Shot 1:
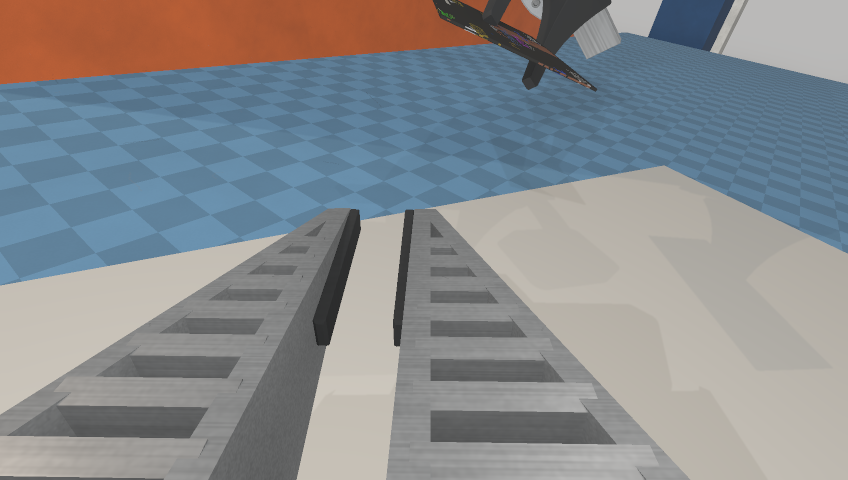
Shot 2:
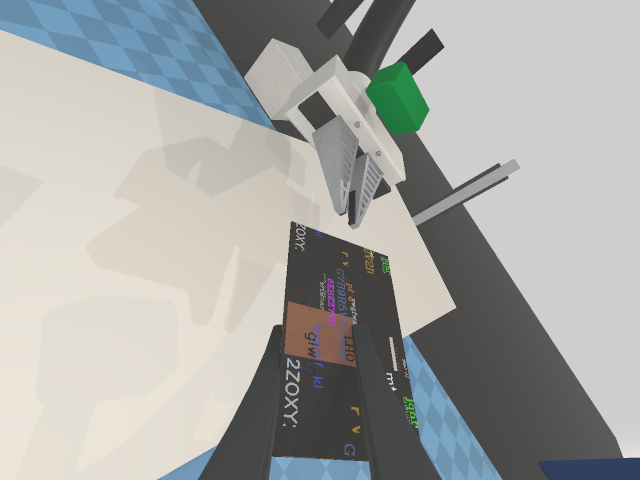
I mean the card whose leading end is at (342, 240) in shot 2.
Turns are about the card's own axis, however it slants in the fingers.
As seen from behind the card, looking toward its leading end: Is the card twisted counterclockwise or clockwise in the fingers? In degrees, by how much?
clockwise, 29 deg
